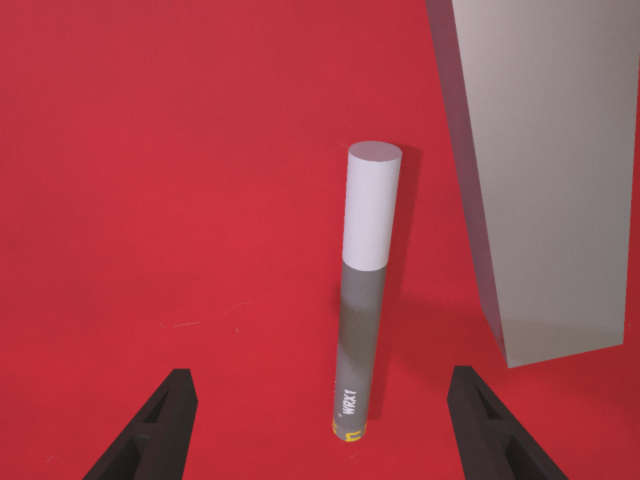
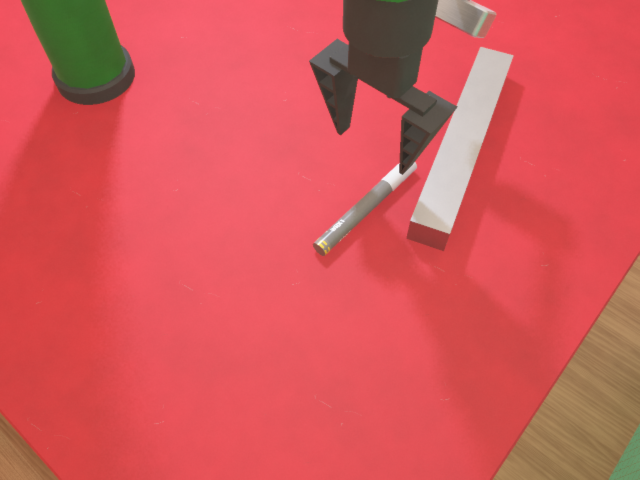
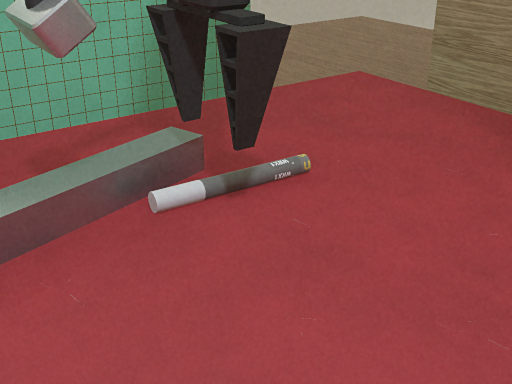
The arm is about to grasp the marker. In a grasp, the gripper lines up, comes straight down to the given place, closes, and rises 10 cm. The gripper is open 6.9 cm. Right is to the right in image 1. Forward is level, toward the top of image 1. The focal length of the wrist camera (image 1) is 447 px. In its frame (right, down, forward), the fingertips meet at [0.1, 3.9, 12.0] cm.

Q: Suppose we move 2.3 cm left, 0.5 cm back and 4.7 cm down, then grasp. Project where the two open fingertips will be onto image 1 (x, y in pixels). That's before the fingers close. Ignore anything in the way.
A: [161, 288] and [351, 285]

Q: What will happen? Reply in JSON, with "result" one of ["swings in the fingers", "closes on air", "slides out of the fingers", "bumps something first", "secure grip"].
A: {"result": "bumps something first"}

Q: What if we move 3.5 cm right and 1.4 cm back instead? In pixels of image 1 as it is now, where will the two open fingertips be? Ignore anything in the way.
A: [325, 416] and [566, 414]

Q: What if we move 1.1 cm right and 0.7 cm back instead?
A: [238, 400] and [487, 398]

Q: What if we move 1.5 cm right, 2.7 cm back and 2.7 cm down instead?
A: [265, 373] and [460, 371]

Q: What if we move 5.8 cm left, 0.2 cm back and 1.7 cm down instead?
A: [14, 344] and [242, 341]

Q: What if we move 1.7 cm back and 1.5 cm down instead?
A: [213, 381] and [429, 379]

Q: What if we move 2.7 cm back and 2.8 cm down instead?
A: [224, 371] and [418, 369]
